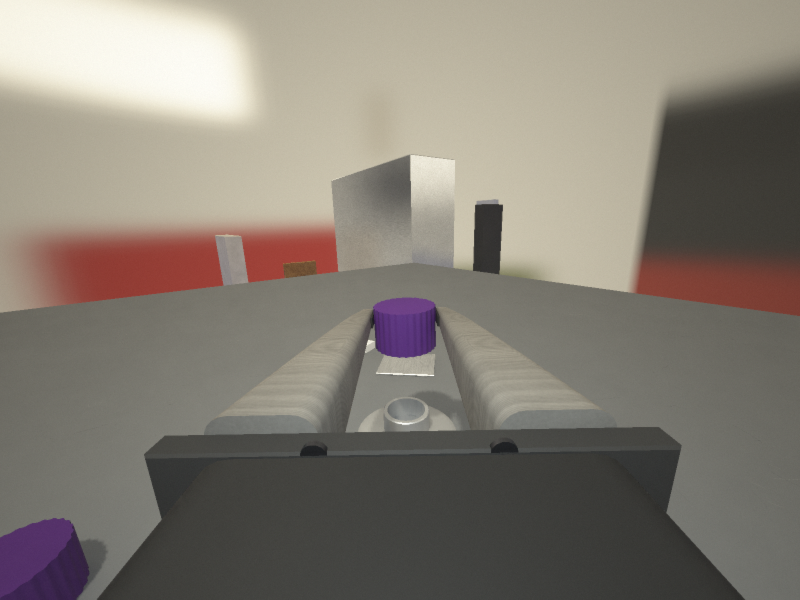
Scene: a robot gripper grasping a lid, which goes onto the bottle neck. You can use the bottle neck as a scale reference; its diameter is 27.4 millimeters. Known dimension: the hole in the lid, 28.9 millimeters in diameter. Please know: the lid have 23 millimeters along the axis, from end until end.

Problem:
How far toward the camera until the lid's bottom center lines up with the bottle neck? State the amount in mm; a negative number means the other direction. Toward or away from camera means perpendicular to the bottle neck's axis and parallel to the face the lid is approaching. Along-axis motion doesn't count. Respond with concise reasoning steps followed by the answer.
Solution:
Bottom at (405, 344), bottle neck at (406, 408)
Gap along the axis ≈ 41.3 mm
Pushed straight on, it lands at (407, 409)
Its miss has a component of 0.5 px toward the camera
Scale that way ≈ 1.0 px/mm
Offset = 0.5 / 1.0 = 0.5 mm
=> -0.5
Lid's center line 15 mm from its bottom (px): (404, 319)
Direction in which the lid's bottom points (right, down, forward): [0.04, 0.97, 0.25]
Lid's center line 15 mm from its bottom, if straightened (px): (405, 319)
